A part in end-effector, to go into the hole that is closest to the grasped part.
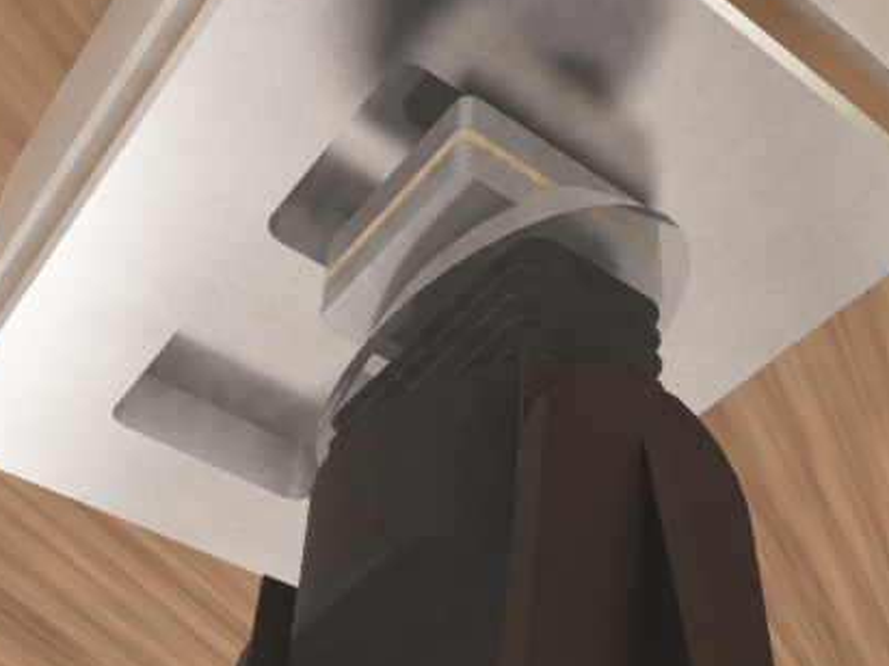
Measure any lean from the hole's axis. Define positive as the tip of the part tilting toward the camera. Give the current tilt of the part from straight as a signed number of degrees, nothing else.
2
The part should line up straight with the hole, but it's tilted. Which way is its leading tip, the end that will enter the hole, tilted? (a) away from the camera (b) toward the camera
b
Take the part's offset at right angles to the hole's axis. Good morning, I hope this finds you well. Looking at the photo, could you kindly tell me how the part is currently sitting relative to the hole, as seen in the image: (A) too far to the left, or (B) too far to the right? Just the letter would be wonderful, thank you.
B
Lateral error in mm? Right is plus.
6 mm
